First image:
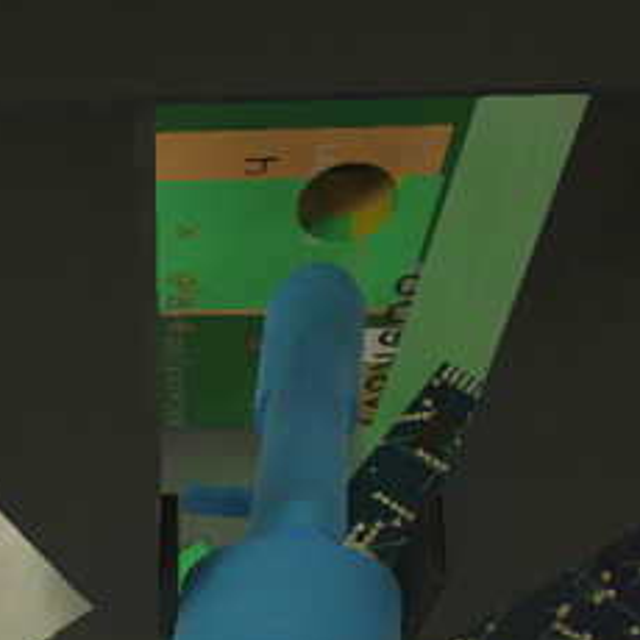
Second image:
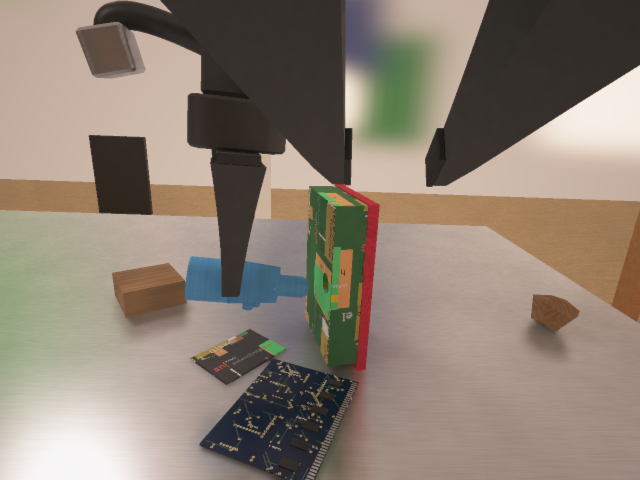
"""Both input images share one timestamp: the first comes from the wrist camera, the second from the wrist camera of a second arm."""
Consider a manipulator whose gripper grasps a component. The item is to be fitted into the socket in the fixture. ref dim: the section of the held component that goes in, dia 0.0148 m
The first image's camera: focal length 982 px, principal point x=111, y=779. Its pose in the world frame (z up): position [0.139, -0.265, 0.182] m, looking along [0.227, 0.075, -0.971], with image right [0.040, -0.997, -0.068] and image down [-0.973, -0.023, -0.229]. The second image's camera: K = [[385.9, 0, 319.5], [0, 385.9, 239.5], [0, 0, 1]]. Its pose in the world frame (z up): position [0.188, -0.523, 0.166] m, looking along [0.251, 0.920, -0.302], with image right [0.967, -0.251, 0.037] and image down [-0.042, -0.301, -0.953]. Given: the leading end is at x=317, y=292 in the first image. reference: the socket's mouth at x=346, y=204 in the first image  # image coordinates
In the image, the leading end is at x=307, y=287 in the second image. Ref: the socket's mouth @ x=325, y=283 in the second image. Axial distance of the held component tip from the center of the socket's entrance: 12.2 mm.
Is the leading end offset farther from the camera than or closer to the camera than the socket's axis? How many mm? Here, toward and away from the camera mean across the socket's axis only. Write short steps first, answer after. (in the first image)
The first image: leading end at x=317, y=292, socket at x=346, y=204
The second image: leading end at x=307, y=287, socket at x=325, y=283
Let g be the gap along the axis, d the offset away from the first image's camera, and s the offset to the right in the first image
s ≈ -4.4 mm
In the first image it looks 11.0 mm out along the axis: 0.73 g + 0.68 d + 0.01 s = 11.0
In the second image it looks 1.8 mm across the axis (down is positive): 0.96 d + 0.27 s = 1.8
Solving: g = 12.2 mm, d = 3.1 mm
So: farther, 3.1 mm
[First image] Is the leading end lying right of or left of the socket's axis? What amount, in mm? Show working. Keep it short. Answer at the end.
Leading end at x=317, y=292, socket at x=346, y=204
Gap along the axis ≈ 12.2 mm
Pushed straight in, it lands at x=317, y=224
Its miss has a component of 30.2 px left
Scale that way ≈ 6.81 px/mm
Offset = 30.2 / 6.81 = 4.4 mm
So: left, 4.4 mm
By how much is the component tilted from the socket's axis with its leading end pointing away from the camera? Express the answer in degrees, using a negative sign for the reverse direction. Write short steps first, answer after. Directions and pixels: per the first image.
If it were straight, the component would be seen about 51° from end-on
It's seen about 43° from end-on
Its back end leans 51 - 43 = 8° closer to the camera, so its leading end points farther from the camera
So: 8
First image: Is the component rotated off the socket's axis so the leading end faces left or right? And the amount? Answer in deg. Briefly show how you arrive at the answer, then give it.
Leading end at x=317, y=292
50 mm back along its center line: x=291, y=578
If it were straight, that would be at x=320, y=601
The difference has a component of 27.7 px left
At about 7.46 px/mm, that's 27.7 / 7.46 = 3.7 mm
Its back end leans asin(3.7 / 50) = 4° that way, so its leading end points right
So: right, 4°
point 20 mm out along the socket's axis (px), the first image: x=348, y=319
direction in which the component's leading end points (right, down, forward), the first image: [0.14, -0.93, 0.34]
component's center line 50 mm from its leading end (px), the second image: x=234, y=281
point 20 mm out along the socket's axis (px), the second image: x=297, y=285
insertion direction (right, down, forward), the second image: [0.97, -0.04, 0.25]
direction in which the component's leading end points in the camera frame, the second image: [0.97, 0.10, 0.20]
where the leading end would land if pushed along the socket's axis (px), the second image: x=323, y=286
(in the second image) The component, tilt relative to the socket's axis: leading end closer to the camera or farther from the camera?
closer
